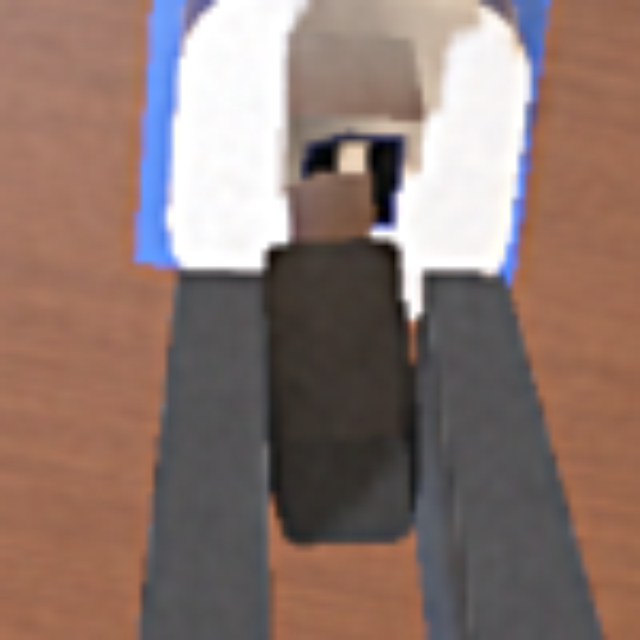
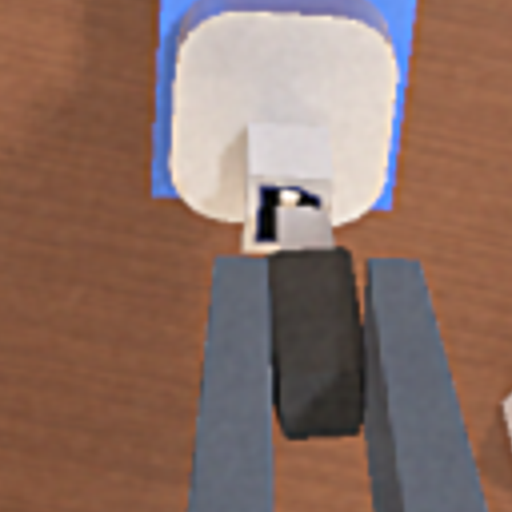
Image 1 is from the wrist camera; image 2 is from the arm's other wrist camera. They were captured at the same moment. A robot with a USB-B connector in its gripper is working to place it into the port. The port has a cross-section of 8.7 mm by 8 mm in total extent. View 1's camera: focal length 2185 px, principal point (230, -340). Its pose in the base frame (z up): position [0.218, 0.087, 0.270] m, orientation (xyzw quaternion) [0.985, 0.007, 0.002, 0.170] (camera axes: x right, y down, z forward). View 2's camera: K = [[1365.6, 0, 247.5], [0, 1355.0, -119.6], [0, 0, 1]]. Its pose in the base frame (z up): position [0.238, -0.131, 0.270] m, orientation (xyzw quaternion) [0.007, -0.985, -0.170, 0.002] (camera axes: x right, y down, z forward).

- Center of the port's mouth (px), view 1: (351, 180)
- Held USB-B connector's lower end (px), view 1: (329, 211)
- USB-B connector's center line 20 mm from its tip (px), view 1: (337, 357)
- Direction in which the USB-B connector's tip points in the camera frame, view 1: [0.01, -0.33, 0.94]
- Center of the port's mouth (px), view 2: (288, 215)
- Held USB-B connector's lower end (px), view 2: (304, 230)
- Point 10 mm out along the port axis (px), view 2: (290, 257)
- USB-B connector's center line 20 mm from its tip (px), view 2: (313, 321)
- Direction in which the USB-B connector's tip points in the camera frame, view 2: [-0.01, -0.34, 0.94]
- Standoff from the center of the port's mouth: 4.2 mm
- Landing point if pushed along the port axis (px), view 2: (303, 213)
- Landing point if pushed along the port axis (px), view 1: (327, 184)

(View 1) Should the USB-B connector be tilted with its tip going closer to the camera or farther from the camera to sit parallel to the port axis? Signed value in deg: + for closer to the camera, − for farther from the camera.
0

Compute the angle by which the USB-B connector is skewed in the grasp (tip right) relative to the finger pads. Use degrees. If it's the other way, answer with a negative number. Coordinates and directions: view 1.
1

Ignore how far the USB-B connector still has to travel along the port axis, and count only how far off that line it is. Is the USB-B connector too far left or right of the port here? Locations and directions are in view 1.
left

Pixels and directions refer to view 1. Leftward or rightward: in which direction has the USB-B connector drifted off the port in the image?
Leftward

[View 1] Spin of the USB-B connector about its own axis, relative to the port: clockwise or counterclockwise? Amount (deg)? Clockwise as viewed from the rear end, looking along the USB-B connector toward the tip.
8° counterclockwise
